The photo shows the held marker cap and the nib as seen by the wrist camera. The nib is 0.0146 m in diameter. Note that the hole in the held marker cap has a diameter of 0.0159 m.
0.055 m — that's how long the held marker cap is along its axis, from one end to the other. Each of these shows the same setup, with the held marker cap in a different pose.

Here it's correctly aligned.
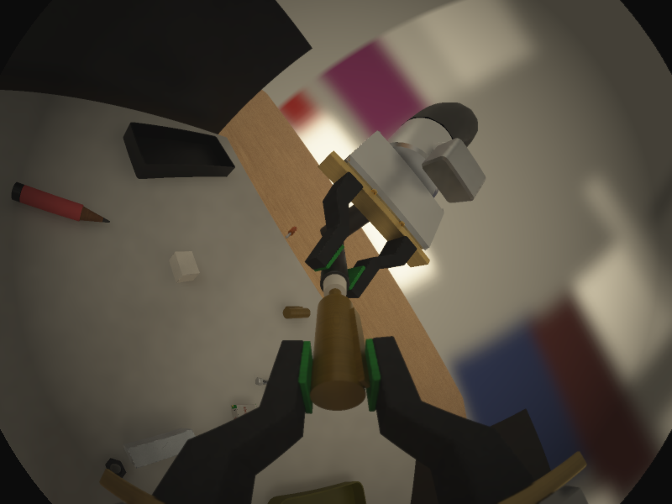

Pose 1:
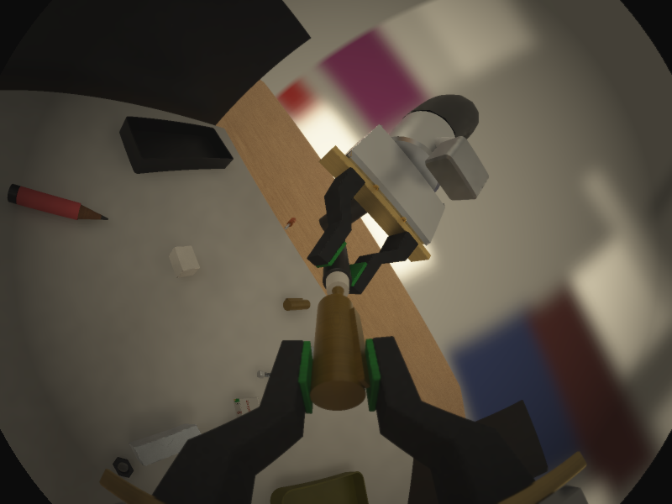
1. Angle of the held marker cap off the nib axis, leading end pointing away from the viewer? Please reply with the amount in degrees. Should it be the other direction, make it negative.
3
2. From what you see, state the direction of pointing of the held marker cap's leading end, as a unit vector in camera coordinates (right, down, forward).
[-0.02, -0.34, 0.94]

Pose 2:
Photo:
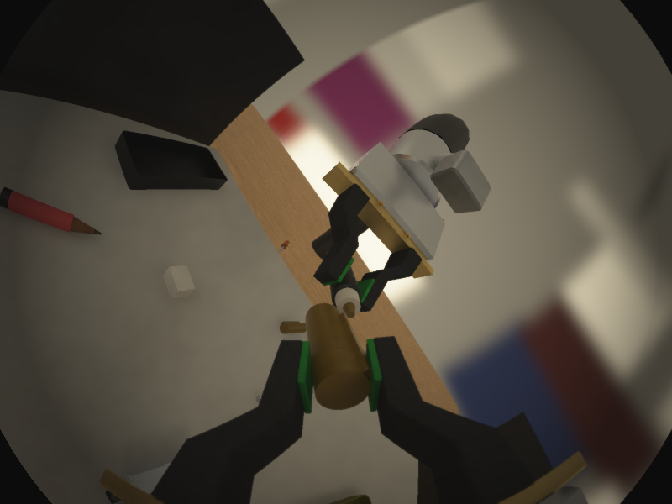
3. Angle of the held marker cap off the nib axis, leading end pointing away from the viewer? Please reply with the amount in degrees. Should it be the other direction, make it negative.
5
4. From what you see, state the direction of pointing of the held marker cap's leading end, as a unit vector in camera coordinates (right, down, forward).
[-0.17, -0.19, 0.97]

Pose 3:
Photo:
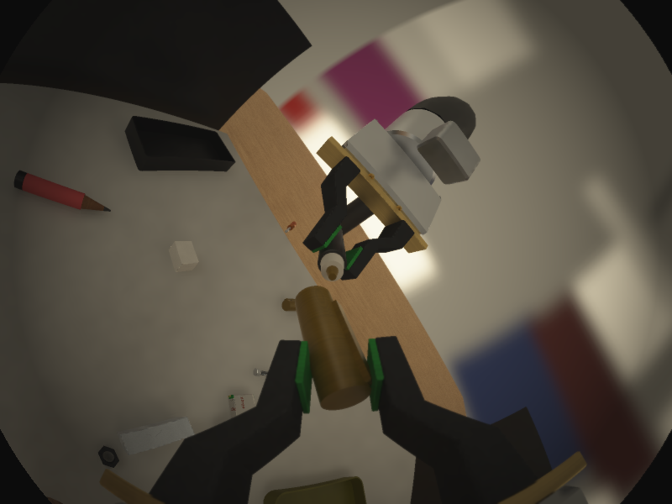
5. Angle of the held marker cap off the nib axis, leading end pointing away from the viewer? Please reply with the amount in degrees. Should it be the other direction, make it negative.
-9
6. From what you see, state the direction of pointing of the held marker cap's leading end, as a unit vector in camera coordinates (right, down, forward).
[-0.28, -0.48, 0.83]

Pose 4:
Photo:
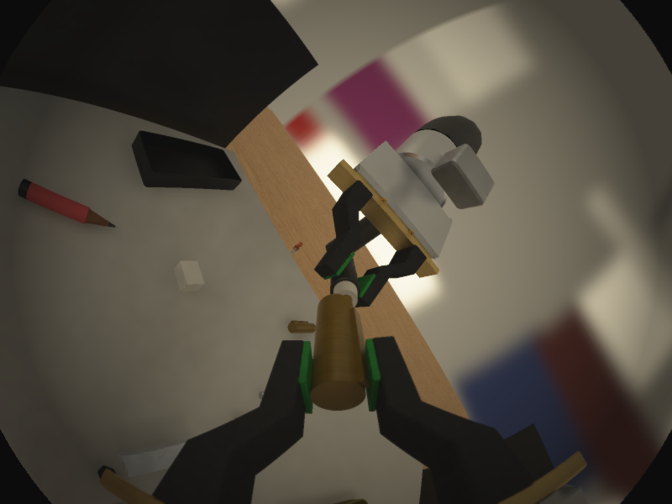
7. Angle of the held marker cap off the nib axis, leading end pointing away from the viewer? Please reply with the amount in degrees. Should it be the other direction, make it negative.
-5
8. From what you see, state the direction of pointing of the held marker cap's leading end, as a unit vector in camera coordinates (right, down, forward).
[-0.02, -0.34, 0.94]
